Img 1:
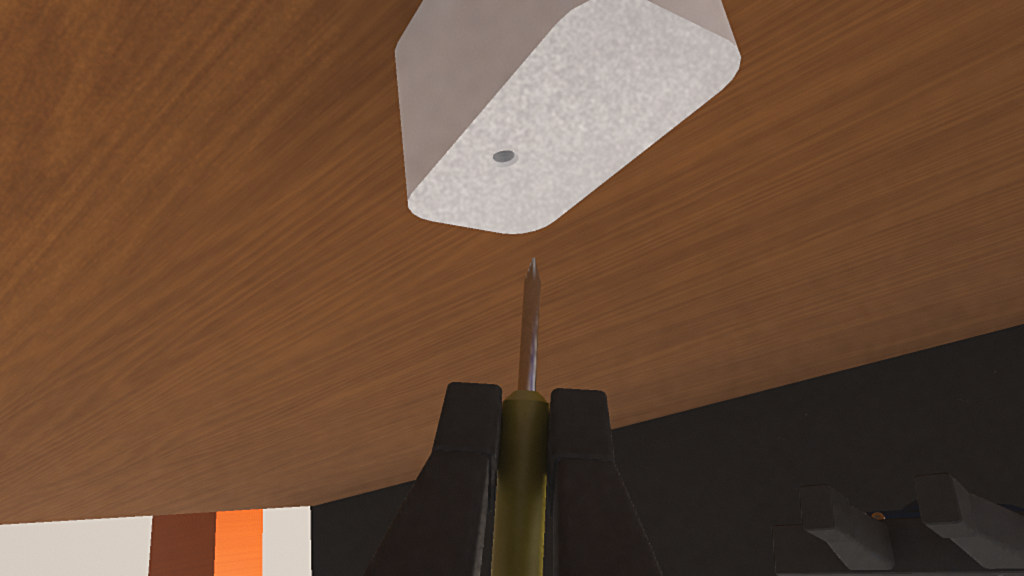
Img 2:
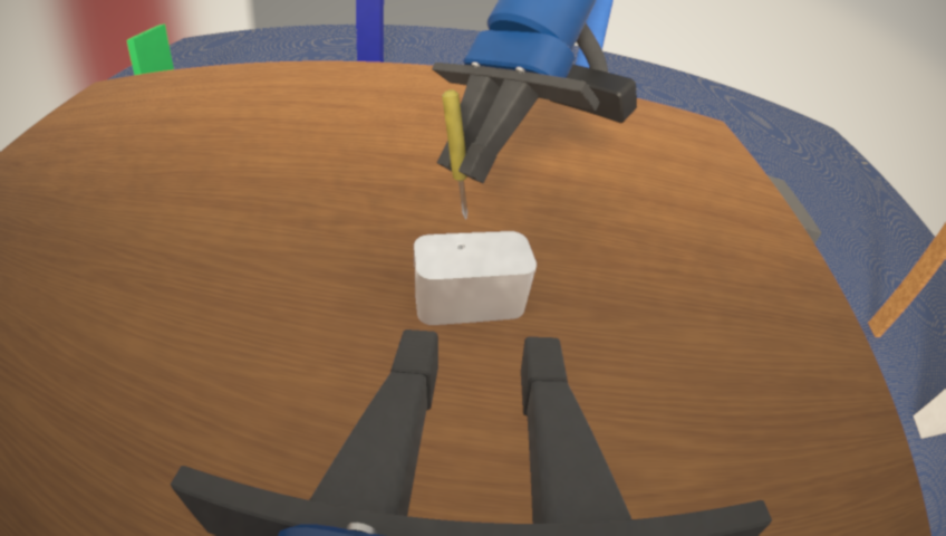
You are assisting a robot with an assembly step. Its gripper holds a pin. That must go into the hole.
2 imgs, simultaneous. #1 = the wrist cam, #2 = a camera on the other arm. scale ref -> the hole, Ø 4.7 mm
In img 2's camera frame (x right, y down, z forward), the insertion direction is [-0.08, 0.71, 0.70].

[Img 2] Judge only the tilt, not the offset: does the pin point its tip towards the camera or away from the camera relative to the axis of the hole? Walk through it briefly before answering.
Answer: If it were straight, the pin would be seen about 52° from end-on
It's seen about 58° from end-on
Its tail end leans 58 - 52 = 6° away from the camera, so its tip points towards the camera
Final answer: Towards

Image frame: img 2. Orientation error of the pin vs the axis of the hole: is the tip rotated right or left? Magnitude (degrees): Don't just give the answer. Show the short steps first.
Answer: Tip at (465, 219)
50 mm back along its center line: (456, 140)
If it were straight, that would be at (473, 144)
The difference has a component of 17.4 px left
At about 1.9 px/mm, that's 17.4 / 1.9 = 9.2 mm
Its tail end leans asin(9.2 / 50) = 11° that way, so its tip points right
Final answer: Right, 11 deg

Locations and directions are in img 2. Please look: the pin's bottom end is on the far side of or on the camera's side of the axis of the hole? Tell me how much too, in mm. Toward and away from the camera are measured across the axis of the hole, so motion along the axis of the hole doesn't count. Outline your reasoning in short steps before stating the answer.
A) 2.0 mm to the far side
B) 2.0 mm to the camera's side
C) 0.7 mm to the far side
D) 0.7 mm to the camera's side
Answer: Img 2: tip at (465, 219), hole at (460, 246)
Img 1: tip at (533, 258), hole at (504, 159)
Let g be the gap along the axis, d the offset away from img 2's camera, and s the offset to the right in img 2
s ≈ 1.9 mm
In img 2 it looks 16.2 mm out along the axis: 0.75 g + 0.66 d = 16.2
In img 1 it looks 19.8 mm out along the axis: 0.84 g - 0.41 d - 0.36 s = 19.8
Solving: g = 23.4 mm, d = -2.0 mm
Final answer: B
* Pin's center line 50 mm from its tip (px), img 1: (519, 529)
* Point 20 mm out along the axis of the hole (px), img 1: (517, 243)
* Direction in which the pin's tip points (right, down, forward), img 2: [0.10, 0.78, 0.62]
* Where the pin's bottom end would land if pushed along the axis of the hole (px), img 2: (463, 248)
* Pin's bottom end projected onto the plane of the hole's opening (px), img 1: (517, 157)

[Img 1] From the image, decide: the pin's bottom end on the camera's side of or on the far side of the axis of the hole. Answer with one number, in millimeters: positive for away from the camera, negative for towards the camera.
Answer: 0.3

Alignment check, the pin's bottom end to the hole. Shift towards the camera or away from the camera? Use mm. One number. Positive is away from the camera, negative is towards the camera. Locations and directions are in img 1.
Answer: -0.3
